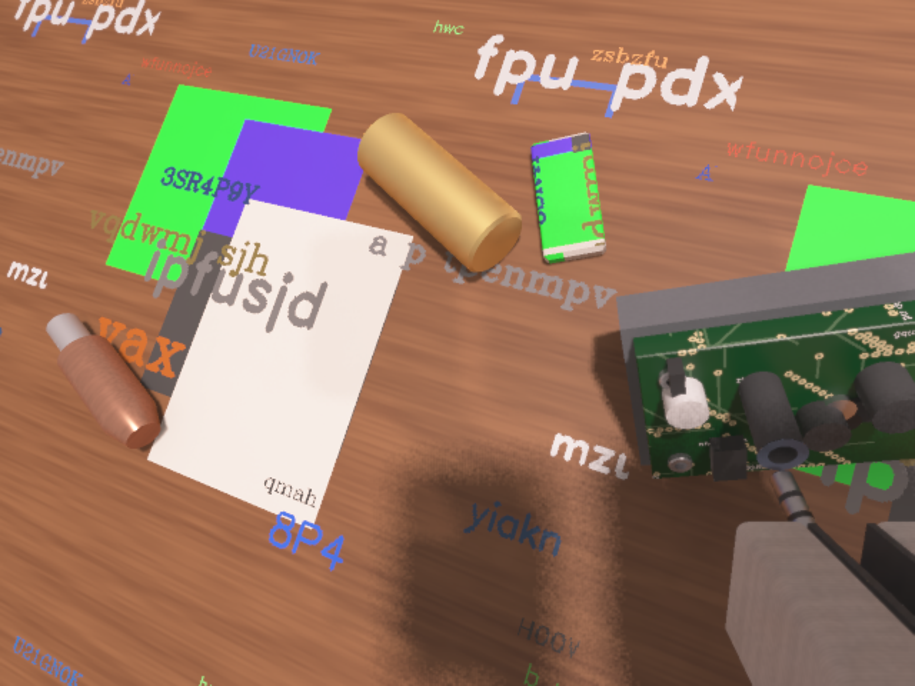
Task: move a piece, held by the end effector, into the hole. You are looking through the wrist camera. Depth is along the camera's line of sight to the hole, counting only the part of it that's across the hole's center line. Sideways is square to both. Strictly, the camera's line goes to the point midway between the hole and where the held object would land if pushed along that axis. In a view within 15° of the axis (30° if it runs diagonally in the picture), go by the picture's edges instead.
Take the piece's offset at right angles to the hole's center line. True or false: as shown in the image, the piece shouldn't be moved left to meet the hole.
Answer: True

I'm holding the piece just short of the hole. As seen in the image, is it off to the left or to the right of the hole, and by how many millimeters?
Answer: To the left, 1 mm

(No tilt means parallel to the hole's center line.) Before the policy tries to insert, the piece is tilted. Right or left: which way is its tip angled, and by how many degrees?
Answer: Left, 6.1 degrees

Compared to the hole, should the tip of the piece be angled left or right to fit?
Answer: Right.

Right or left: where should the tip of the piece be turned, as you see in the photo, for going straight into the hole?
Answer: right

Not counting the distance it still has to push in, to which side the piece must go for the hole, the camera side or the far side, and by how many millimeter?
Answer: To the camera side, 2 mm.

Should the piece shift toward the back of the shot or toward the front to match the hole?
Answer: Toward the front

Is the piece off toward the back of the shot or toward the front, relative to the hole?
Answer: Toward the back
